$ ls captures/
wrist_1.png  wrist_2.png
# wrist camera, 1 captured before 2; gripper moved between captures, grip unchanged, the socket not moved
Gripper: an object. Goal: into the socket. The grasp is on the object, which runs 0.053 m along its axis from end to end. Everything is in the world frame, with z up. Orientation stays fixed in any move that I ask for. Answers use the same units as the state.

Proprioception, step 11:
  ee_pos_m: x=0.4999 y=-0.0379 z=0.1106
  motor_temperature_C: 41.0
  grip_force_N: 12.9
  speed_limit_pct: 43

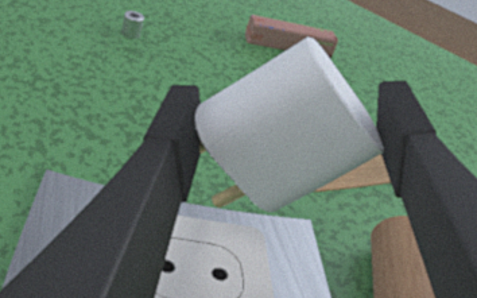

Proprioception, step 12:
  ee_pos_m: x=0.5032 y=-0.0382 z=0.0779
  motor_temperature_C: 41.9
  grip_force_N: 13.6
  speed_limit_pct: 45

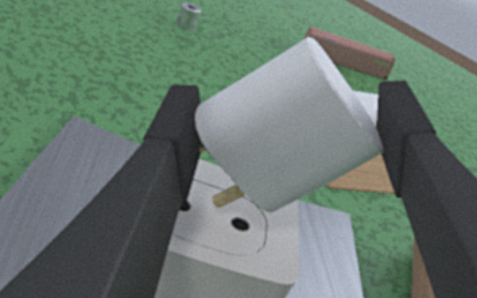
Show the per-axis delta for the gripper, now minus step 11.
x=0.0033 y=-0.0003 z=-0.0327
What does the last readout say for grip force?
13.6 N
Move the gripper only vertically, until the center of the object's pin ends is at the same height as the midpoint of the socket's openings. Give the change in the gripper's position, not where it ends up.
x=0.0000 y=0.0000 z=-0.0093
